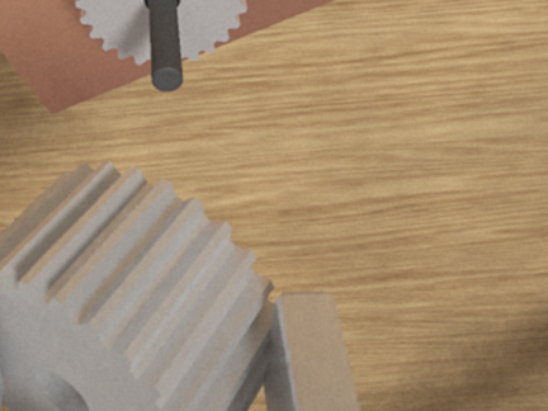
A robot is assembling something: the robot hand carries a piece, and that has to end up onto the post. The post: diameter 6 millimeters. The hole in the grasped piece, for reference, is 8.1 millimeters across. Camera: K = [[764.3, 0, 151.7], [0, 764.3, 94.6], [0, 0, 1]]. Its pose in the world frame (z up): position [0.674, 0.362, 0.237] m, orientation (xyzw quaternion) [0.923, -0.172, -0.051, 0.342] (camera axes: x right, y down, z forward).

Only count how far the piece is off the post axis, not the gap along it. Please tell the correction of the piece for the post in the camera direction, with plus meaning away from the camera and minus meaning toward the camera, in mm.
+5.9 mm
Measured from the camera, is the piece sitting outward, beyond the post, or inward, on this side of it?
Inward
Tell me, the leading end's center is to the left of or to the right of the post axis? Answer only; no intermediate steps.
left
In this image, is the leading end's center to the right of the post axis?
no
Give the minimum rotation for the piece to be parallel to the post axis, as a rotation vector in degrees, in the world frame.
[14, 32, 0]
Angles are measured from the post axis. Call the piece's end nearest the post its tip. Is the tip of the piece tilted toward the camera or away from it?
away
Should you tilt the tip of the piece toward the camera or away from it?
toward
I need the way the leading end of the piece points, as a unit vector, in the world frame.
[0.52, -0.22, -0.82]
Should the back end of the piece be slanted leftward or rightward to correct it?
It should be slanted rightward.
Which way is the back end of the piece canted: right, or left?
It's canted left.
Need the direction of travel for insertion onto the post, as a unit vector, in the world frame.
[0.00, 0.00, -1.00]
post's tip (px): (167, 81)
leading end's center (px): (157, 275)
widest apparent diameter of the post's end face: 27 px
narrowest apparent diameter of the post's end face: 21 px
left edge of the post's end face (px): (153, 81)
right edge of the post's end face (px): (181, 80)
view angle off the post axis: 39.4°
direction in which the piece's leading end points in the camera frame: [0.55, -0.52, 0.65]
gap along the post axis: 48.1 mm
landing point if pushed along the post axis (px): (150, 56)
